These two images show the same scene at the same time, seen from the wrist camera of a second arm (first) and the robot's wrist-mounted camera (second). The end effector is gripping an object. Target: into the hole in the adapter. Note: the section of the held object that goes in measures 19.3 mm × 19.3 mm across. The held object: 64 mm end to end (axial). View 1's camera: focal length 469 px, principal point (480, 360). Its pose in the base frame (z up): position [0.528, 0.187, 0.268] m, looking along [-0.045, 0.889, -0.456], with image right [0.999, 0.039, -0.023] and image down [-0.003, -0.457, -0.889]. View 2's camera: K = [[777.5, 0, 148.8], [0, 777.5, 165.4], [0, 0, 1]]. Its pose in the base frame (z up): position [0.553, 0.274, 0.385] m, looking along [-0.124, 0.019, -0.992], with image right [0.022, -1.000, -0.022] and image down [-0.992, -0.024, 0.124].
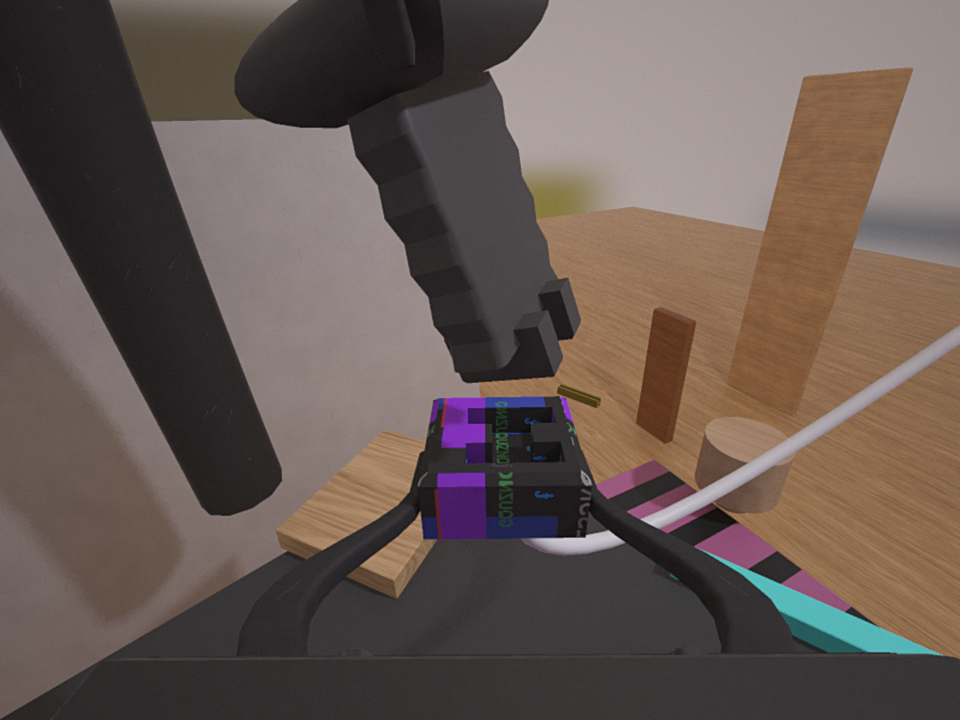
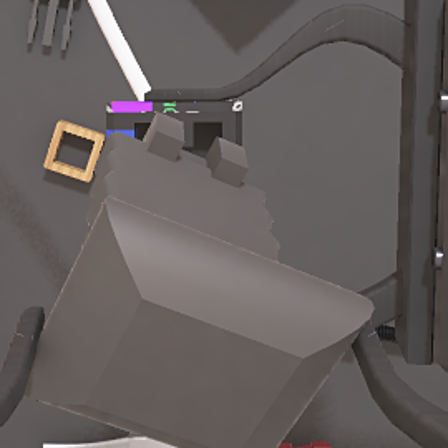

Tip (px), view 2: (180, 166)
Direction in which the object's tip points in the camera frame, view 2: [0.01, -0.45, 0.89]
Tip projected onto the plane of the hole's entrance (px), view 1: (522, 432)
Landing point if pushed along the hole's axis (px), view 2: (178, 156)
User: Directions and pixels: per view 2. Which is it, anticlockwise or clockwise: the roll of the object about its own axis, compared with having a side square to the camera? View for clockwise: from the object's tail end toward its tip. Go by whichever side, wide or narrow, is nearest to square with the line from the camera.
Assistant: Clockwise
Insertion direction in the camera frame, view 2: [0.02, -0.12, 0.99]
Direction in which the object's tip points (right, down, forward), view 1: [0.35, 0.83, 0.43]
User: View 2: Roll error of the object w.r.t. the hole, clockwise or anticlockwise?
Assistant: Clockwise
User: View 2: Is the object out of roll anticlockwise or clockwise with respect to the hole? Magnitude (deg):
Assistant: Clockwise, 25°
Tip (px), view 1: (524, 353)
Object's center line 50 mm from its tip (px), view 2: (188, 317)
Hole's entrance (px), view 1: (512, 432)
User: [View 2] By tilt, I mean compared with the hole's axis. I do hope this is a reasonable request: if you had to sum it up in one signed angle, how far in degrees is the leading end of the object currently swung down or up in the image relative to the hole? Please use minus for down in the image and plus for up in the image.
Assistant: +20°
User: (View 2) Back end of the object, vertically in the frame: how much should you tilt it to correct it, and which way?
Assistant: 20°, up
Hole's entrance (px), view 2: (178, 166)
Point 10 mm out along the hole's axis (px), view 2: (179, 171)
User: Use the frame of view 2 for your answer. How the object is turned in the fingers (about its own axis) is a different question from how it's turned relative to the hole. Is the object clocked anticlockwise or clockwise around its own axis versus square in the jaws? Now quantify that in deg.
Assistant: Clockwise, 25°
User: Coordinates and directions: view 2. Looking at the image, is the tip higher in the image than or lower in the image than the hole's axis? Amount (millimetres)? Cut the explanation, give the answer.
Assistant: Higher, 2.3 mm
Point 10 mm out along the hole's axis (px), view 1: (512, 393)
